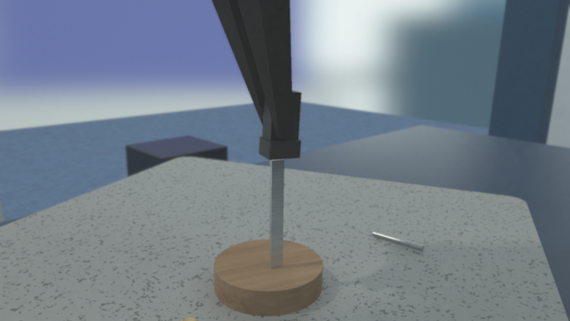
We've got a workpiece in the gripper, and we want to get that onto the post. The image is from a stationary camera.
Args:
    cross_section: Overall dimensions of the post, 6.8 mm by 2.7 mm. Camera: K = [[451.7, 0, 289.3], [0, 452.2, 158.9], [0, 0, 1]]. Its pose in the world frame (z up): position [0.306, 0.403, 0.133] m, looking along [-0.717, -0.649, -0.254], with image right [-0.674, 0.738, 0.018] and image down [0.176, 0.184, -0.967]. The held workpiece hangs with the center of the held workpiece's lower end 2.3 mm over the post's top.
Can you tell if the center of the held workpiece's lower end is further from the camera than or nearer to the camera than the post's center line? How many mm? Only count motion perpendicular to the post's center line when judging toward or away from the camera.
1.3 mm nearer
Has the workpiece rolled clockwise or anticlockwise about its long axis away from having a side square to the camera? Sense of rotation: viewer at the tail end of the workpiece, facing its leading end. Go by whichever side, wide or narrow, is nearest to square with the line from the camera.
anticlockwise
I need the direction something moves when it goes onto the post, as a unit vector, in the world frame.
[0.00, 0.00, -1.00]
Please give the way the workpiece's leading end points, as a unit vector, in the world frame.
[0.04, -0.02, -1.00]
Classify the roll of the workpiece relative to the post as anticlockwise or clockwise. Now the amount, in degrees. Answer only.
2° anticlockwise
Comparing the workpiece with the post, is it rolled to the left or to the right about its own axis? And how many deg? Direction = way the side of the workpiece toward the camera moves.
2° right
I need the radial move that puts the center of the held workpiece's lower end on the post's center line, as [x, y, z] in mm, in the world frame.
[-0.2, -1.6, 0.0]
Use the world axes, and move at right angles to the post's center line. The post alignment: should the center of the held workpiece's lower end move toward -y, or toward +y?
-y
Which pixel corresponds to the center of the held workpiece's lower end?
[279, 156]
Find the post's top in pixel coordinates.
[277, 159]
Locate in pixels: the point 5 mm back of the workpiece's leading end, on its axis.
[279, 146]
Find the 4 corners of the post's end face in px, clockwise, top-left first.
[269, 159], [282, 158], [284, 159], [272, 160]
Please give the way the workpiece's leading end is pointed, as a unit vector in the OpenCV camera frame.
[-0.06, 0.97, 0.23]
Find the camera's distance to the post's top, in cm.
23.0 cm
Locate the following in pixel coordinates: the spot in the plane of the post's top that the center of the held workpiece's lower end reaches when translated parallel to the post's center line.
[279, 160]
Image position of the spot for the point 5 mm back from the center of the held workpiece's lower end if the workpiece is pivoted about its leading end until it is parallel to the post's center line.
[279, 146]
